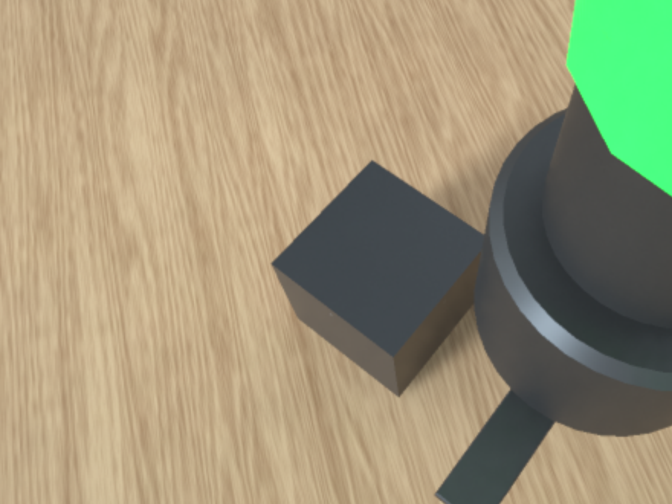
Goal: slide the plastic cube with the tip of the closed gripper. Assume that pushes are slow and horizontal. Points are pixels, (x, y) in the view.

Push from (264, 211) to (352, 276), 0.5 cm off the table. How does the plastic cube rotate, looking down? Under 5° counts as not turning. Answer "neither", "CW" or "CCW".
neither
